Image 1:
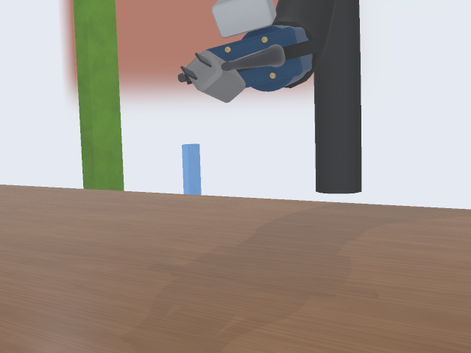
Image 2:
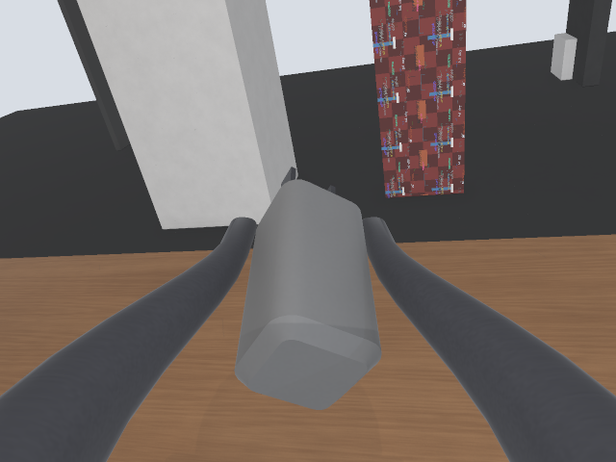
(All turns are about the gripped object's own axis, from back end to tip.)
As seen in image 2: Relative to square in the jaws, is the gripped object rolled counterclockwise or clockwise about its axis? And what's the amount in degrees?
Clockwise, 28°
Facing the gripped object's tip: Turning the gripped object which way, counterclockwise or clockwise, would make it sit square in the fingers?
Clockwise
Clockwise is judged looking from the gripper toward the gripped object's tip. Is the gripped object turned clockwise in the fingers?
Yes
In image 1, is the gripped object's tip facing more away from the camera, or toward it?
Toward
